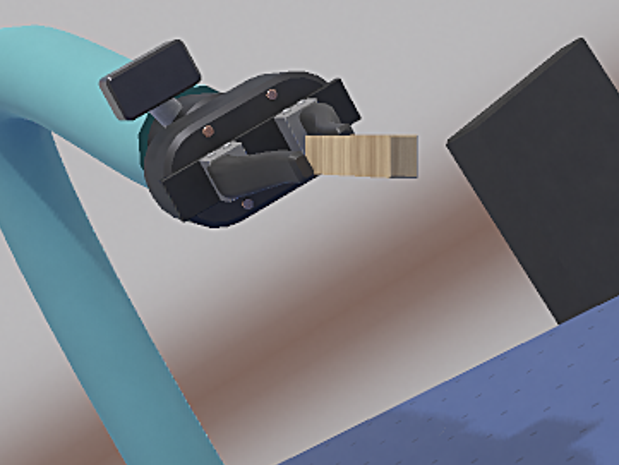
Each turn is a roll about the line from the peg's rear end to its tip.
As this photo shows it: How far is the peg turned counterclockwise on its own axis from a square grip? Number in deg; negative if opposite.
-30

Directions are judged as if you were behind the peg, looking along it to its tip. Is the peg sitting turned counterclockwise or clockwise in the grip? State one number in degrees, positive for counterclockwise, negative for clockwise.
30
